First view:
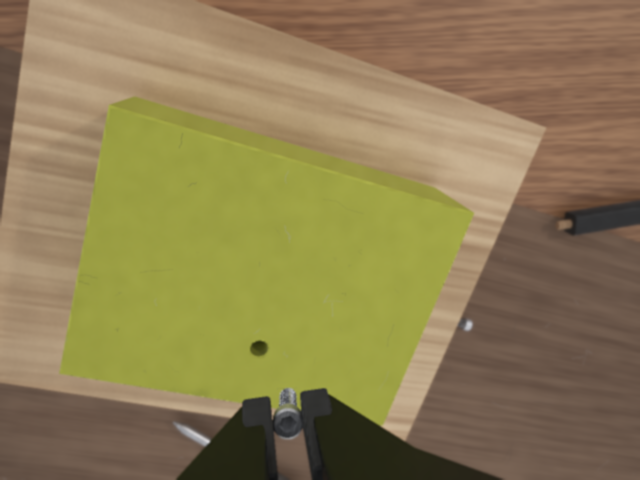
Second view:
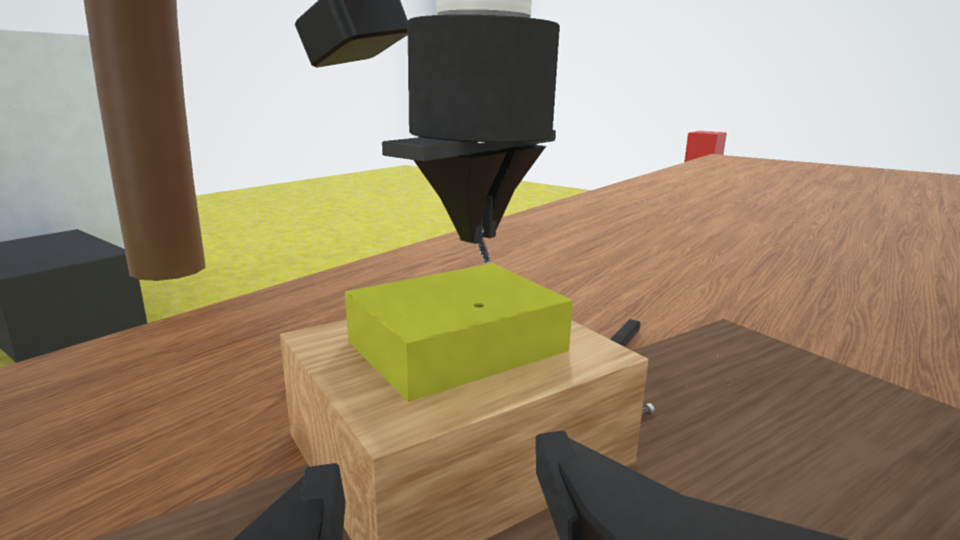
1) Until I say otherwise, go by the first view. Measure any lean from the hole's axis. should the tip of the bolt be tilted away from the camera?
no
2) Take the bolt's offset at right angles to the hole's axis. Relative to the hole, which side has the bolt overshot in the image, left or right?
Right
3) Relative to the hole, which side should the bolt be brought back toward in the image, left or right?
Left
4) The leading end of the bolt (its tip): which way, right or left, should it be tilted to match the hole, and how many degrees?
Left, 4°
